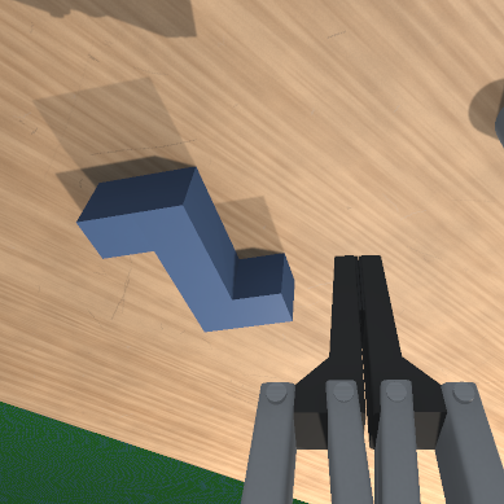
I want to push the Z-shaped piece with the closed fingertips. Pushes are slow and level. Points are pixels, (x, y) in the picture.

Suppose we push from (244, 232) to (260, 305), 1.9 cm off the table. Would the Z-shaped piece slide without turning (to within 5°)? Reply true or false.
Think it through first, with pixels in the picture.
In the picture, it goes mostly down.
The center of mass is at (200, 255).
The push's line passes right of the center of mass.
Pushing down, right of the center of mass, turns it clockwise.
Answer: false
